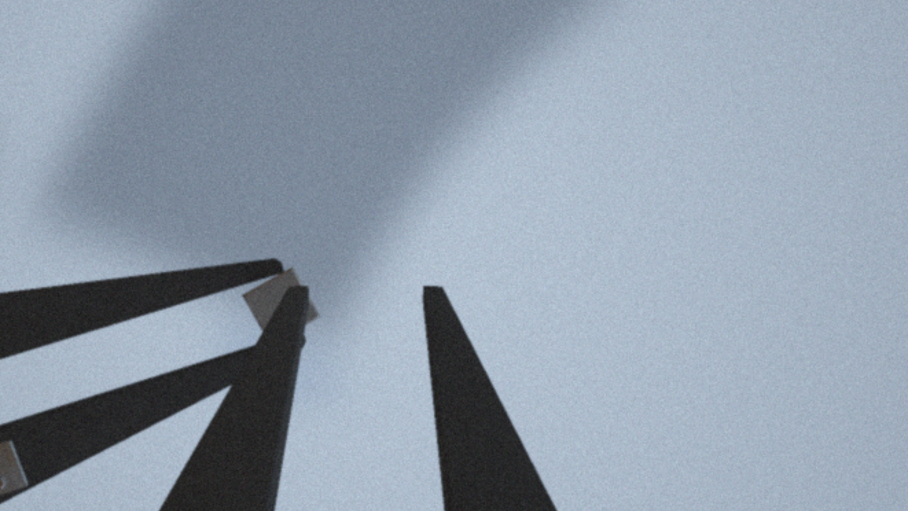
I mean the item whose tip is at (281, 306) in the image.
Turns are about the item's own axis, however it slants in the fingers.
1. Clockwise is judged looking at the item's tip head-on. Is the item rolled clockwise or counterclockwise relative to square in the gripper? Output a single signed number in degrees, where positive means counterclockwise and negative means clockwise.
11.8
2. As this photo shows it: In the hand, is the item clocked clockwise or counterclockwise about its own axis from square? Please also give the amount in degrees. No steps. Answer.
counterclockwise, 11.8 deg
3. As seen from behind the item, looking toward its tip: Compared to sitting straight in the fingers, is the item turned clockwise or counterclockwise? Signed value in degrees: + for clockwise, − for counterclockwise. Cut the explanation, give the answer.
11.8
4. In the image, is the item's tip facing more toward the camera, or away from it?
toward
